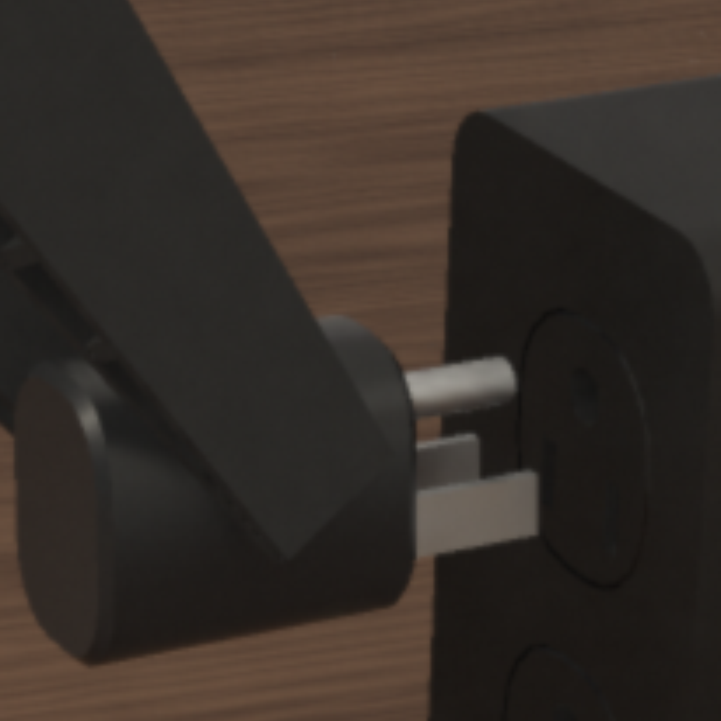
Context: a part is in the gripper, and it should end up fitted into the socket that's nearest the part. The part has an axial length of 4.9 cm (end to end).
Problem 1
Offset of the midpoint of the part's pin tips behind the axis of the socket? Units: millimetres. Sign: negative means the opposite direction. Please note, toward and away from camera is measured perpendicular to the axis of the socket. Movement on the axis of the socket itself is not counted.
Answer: -2.2
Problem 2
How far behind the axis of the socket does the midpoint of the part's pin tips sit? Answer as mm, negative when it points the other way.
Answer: -2.2
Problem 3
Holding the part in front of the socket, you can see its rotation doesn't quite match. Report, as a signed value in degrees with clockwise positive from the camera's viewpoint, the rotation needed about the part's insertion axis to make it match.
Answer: +5 degrees
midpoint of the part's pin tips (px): (507, 434)
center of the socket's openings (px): (581, 449)
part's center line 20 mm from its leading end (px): (328, 467)
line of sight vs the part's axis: 64°
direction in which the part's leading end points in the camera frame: [0.85, -0.10, 0.51]
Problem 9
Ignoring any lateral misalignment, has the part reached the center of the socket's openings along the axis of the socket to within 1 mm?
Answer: no
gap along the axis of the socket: 9.3 mm
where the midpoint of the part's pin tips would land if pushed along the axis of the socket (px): (586, 419)
